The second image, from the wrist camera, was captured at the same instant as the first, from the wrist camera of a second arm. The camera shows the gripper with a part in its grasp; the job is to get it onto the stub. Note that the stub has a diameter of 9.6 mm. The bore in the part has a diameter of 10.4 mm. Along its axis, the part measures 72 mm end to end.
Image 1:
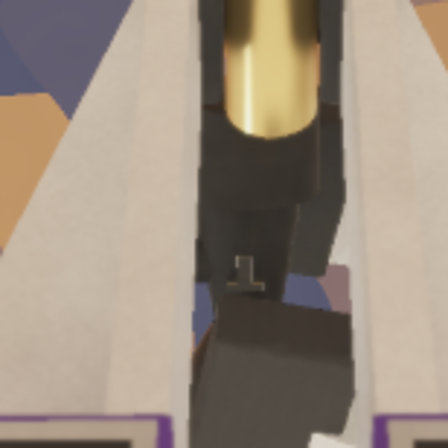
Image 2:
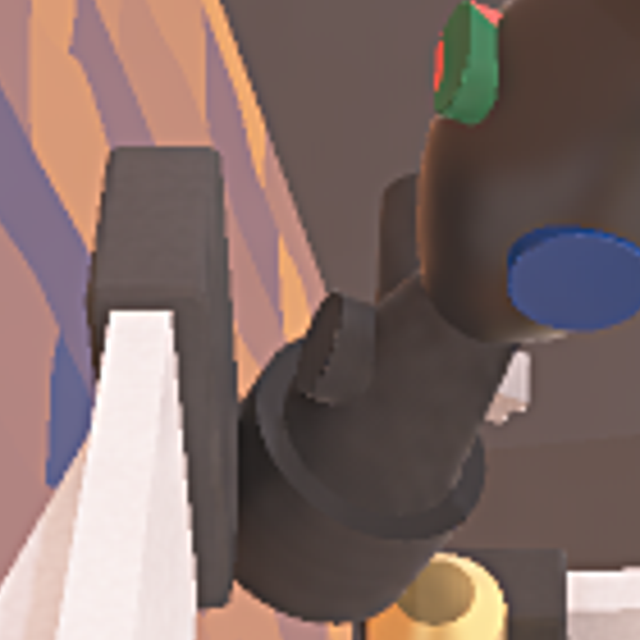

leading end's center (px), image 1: (245, 91)
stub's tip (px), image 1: (271, 120)
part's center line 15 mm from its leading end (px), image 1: (246, 221)
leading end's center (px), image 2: (304, 521)
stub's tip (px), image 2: (435, 592)
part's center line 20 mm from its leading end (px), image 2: (431, 356)
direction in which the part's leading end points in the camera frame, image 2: [-0.43, 0.58, 0.69]
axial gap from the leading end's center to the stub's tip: 3.7 mm
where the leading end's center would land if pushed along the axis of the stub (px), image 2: (307, 554)
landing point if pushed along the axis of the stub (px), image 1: (244, 65)

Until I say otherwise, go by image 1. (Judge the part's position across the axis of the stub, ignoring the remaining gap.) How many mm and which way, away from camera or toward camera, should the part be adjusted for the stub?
9.1 mm toward the camera.

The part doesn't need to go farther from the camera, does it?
No, it doesn't.

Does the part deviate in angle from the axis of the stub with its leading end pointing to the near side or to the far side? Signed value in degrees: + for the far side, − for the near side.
+26.6

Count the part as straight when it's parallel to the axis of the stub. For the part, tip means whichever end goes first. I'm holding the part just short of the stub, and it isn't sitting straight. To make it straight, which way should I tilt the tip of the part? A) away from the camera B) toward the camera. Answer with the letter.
B

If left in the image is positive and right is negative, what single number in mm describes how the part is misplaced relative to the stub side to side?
+2.8 mm

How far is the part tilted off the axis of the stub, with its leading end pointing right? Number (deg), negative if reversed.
0.0

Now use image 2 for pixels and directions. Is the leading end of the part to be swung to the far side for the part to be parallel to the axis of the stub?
no

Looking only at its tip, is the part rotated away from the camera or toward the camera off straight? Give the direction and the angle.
Away from the camera, 3.1°

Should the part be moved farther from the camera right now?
No
